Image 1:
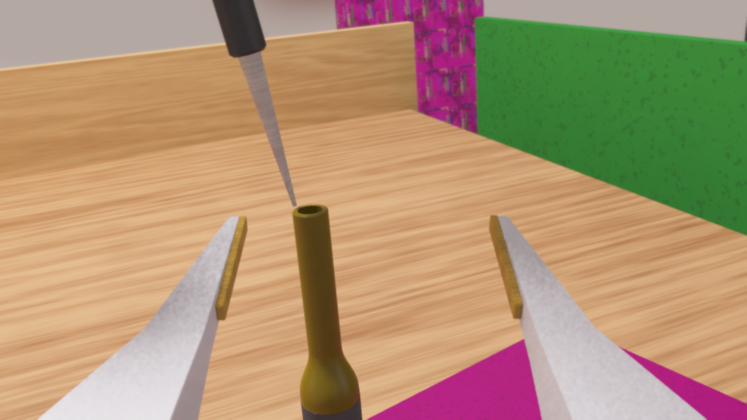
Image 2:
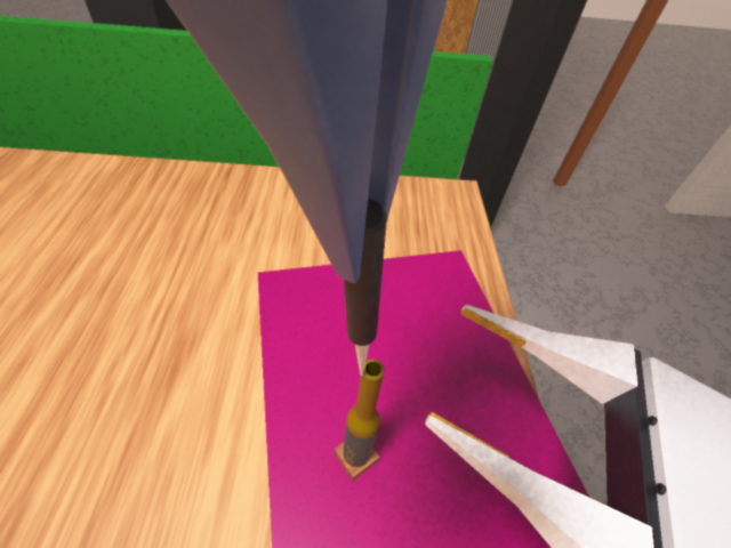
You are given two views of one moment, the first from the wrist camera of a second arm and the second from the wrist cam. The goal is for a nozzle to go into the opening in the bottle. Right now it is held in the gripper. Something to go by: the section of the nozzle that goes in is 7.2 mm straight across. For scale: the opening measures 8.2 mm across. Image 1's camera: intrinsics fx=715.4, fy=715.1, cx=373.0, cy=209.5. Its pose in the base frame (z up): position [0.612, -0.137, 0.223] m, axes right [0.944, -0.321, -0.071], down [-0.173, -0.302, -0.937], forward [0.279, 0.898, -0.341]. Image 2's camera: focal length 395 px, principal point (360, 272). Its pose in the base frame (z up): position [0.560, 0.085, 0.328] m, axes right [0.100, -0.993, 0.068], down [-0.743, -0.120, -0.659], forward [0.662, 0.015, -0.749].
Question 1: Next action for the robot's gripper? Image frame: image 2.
Tilt the nozzle's top 2° right and 9° away from the camera, pivoting on its tip. Shift the nozzle 5 mm right and 4 mm away from the camera. Then slide it straight in.
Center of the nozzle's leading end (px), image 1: (294, 205)
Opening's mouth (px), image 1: (310, 209)
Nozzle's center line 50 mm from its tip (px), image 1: (249, 55)
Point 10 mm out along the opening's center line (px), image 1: (306, 180)
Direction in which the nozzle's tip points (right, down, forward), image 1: [0.24, 0.91, 0.33]
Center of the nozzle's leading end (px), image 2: (361, 374)
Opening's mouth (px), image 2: (373, 369)
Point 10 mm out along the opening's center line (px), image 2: (375, 359)
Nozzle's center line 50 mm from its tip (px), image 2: (362, 333)
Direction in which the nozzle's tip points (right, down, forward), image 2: [0.00, 0.54, 0.84]
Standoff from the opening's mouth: 0 mm
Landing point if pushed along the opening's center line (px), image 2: (361, 374)
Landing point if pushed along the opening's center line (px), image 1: (294, 206)
